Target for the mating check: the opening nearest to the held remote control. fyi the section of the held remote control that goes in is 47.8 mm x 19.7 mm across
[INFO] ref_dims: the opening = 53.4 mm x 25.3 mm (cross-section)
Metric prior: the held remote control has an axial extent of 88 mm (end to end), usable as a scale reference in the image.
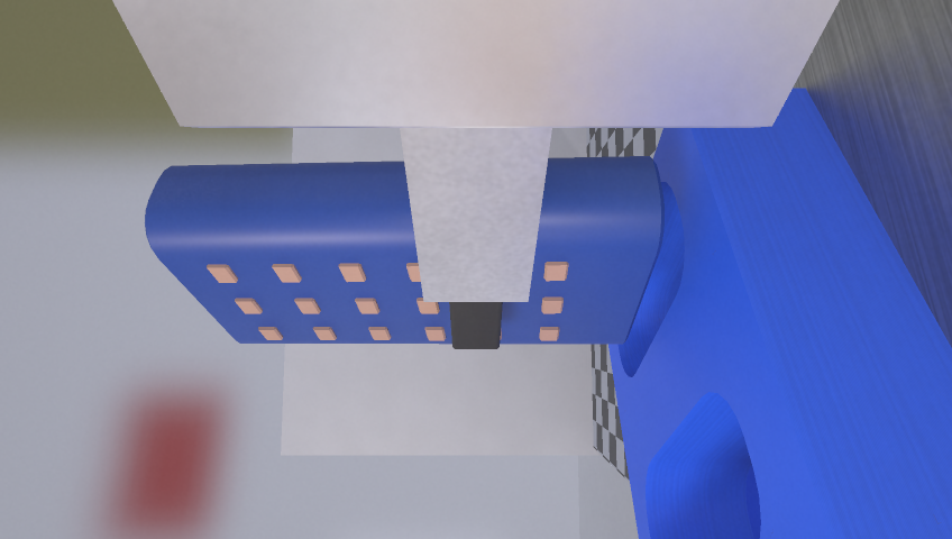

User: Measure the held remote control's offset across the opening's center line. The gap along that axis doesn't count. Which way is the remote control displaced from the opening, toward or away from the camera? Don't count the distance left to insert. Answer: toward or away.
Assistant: toward
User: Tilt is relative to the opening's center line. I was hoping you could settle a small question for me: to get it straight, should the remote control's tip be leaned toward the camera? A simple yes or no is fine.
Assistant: No
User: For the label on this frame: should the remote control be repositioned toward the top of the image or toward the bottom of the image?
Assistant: Bottom
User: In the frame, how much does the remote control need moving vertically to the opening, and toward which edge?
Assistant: 5.9 mm, toward the bottom edge
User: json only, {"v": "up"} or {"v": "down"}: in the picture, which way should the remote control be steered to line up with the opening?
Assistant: {"v": "down"}
